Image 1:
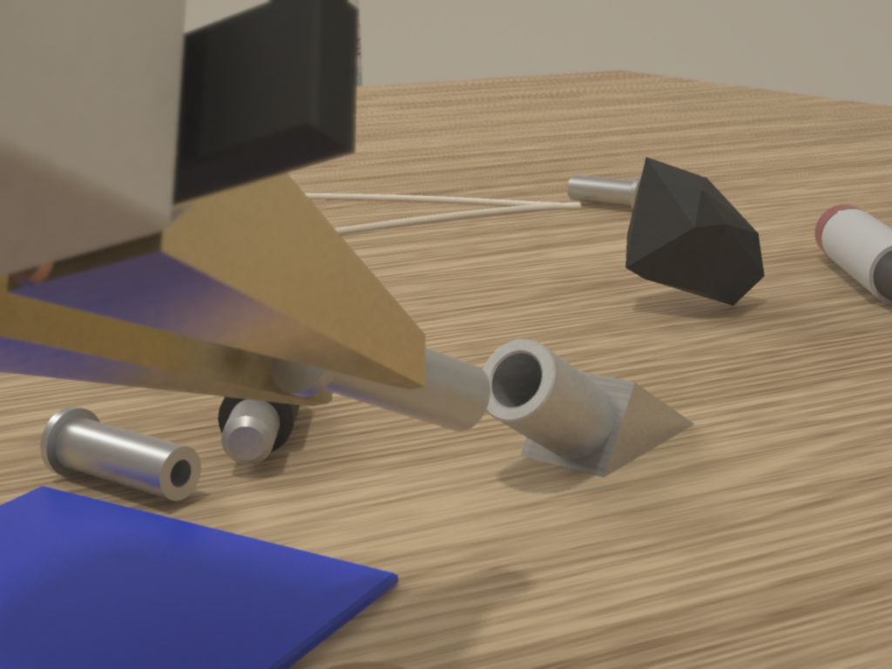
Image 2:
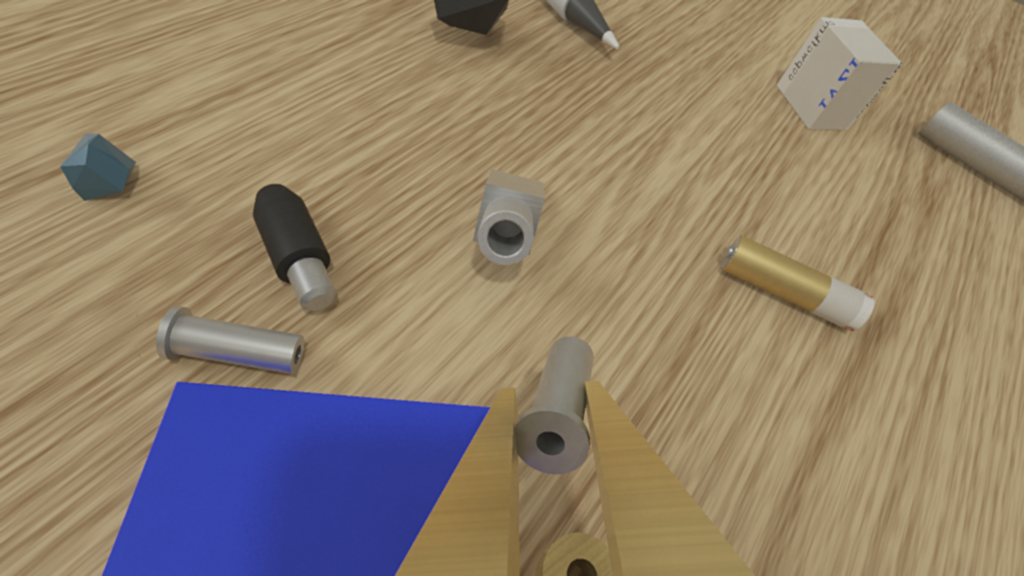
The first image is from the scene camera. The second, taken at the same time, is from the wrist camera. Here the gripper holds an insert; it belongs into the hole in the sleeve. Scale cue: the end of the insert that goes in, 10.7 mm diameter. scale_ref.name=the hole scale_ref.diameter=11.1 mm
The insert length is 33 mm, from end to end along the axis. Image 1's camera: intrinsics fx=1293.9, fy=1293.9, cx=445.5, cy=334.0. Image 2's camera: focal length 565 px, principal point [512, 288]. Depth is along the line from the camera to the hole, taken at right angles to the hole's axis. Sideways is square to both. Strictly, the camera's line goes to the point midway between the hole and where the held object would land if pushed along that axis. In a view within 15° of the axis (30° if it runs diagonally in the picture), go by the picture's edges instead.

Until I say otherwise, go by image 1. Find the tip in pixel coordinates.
[464, 398]

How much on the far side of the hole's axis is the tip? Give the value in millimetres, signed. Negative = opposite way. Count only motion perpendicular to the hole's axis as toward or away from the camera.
-23.9

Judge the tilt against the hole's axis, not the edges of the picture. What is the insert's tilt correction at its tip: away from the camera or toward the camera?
The tip needs 8° away from the camera.

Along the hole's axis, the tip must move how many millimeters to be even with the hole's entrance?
42.0 mm

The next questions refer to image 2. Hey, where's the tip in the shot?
[571, 356]

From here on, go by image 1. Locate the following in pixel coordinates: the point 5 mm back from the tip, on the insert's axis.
[442, 390]

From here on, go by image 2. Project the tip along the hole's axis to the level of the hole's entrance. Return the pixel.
[561, 296]

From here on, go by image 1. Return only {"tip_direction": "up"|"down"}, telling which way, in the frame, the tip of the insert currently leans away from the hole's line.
{"tip_direction": "up"}

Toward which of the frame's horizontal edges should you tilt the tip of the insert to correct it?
Toward the bottom edge

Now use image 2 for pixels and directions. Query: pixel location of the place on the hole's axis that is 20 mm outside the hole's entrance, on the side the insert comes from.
[502, 257]

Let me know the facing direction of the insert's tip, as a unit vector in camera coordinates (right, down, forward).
[0.21, -0.38, 0.90]

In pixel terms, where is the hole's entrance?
[505, 238]

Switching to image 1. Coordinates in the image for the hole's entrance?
[515, 379]

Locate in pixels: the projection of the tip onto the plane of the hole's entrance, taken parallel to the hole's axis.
[585, 469]

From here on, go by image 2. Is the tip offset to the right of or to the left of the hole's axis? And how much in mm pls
16.2 mm right

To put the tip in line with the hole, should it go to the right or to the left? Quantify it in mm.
16.2 mm left
